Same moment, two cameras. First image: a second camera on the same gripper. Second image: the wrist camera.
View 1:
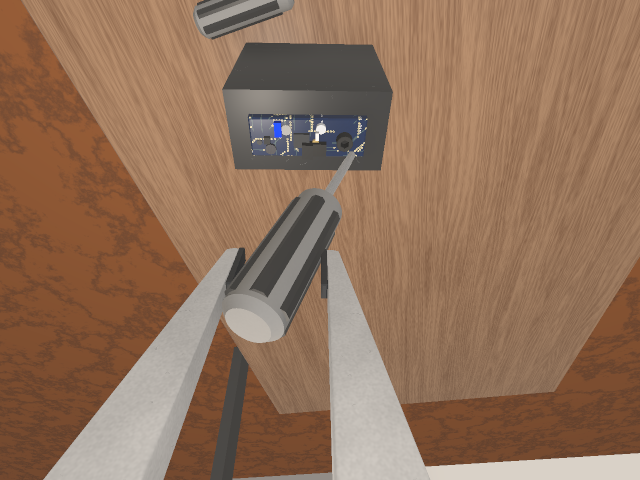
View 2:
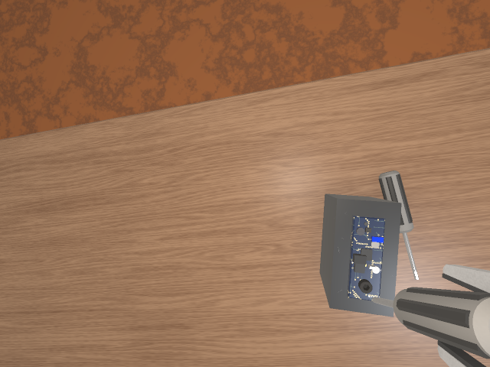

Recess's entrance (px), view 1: (344, 144)
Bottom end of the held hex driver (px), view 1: (352, 154)
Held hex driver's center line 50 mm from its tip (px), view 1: (325, 198)
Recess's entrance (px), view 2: (366, 287)
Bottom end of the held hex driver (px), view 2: (374, 299)
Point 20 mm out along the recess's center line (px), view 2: (373, 297)
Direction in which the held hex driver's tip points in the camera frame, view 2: [0.08, 0.32, 0.94]
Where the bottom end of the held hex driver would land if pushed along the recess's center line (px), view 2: (369, 291)
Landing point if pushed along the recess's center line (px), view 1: (349, 141)

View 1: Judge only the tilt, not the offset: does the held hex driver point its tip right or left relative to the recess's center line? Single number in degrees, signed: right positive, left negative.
18

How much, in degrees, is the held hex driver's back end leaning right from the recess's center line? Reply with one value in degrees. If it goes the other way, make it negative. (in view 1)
-18

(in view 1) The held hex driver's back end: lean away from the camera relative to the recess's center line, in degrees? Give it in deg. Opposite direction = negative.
-8

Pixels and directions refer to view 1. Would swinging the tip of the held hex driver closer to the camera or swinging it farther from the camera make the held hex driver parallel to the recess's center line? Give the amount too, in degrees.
Closer, 8°

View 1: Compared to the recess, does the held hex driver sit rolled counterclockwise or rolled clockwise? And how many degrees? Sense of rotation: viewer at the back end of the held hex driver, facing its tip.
Hard to tell from this view: probably between 44° clockwise and 9° clockwise. A closer look or another angle would help.

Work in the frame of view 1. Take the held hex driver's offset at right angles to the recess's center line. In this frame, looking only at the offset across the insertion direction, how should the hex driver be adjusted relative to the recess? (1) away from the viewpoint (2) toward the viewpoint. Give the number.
1

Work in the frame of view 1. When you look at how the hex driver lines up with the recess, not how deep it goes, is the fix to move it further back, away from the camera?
Yes
